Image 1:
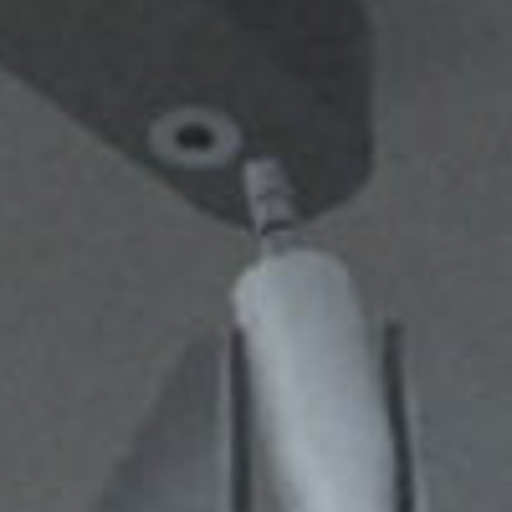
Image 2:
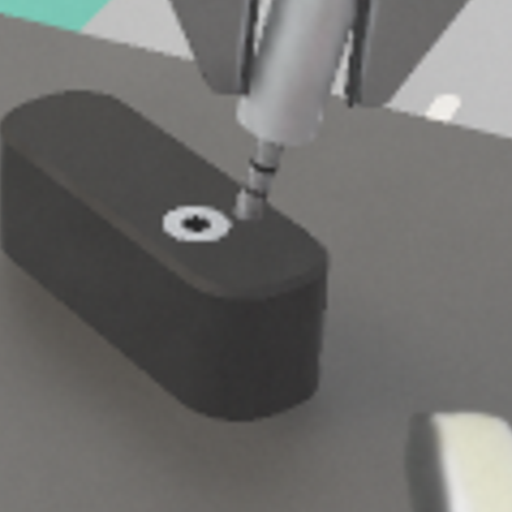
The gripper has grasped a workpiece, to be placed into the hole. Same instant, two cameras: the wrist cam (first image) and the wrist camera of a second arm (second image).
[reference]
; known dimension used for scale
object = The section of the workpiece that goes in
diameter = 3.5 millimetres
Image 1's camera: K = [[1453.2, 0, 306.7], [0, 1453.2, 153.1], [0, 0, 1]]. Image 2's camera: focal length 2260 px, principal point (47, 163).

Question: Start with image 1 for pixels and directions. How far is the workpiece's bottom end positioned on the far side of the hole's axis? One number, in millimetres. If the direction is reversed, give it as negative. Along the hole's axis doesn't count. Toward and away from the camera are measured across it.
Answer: 0.9
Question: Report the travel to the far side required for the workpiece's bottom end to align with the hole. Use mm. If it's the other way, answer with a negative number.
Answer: -0.9
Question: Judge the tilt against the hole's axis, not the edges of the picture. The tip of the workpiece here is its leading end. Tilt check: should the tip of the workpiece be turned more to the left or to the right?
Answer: right
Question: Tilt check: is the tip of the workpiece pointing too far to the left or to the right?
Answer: left
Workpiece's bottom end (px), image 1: (262, 167)
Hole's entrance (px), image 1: (195, 138)
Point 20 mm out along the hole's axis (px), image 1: (179, 317)
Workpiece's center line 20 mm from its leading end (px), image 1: (304, 344)
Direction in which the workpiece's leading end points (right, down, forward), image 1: [-0.20, -0.75, 0.64]
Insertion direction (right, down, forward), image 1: [0.02, -0.77, 0.64]
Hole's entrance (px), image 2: (196, 224)
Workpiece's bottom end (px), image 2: (246, 217)
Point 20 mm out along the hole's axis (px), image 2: (202, 84)
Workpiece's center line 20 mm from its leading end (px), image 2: (290, 81)
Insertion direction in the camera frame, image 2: [-0.01, 0.87, 0.49]
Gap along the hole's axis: 2.2 mm
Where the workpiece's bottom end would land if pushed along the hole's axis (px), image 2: (245, 233)
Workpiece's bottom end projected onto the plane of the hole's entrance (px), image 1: (263, 148)
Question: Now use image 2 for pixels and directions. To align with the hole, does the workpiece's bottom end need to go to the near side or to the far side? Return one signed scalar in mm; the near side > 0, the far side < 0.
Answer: -1.5
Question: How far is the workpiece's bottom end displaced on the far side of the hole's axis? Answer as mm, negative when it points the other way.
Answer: -1.5
